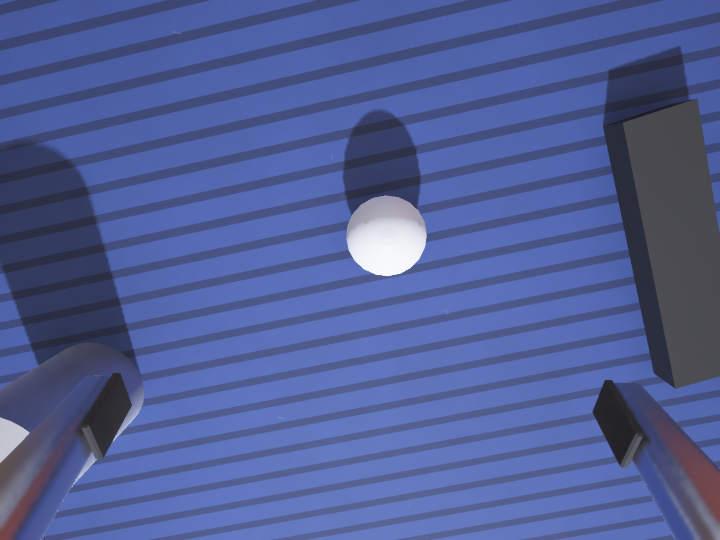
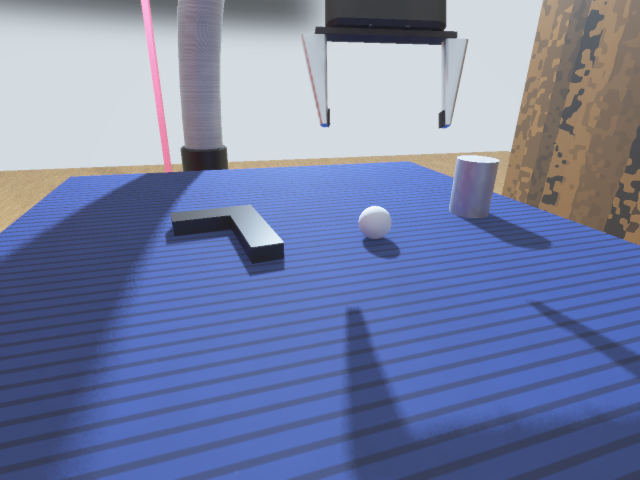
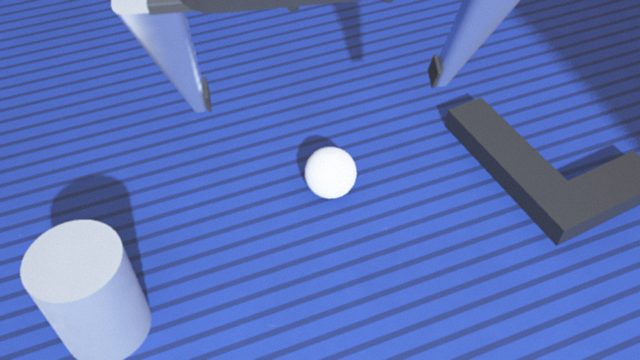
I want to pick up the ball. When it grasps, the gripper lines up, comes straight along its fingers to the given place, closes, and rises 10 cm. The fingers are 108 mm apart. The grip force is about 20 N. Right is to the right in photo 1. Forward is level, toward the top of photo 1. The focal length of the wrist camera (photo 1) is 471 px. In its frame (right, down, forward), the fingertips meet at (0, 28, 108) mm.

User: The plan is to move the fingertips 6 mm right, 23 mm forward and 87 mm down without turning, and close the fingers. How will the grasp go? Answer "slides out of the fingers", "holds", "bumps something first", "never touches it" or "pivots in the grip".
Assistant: holds

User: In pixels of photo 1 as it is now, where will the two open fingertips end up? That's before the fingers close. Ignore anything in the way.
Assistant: (244, 236) and (514, 239)

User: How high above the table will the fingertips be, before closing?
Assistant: 17 mm
